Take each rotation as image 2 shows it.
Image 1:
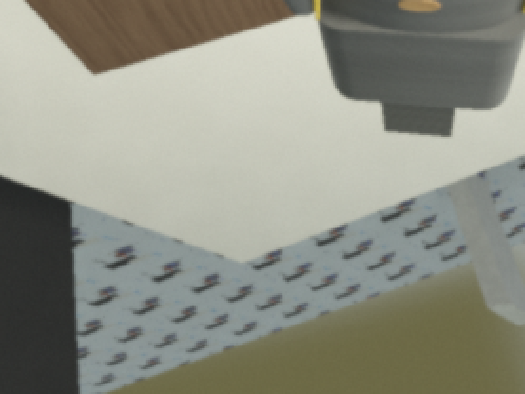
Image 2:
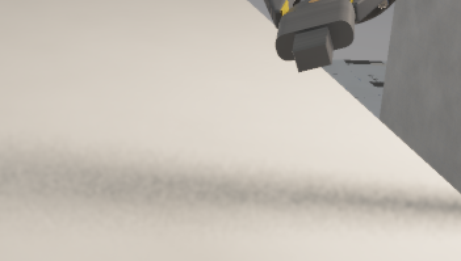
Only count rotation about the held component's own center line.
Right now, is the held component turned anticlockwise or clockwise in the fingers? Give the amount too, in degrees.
9° anticlockwise
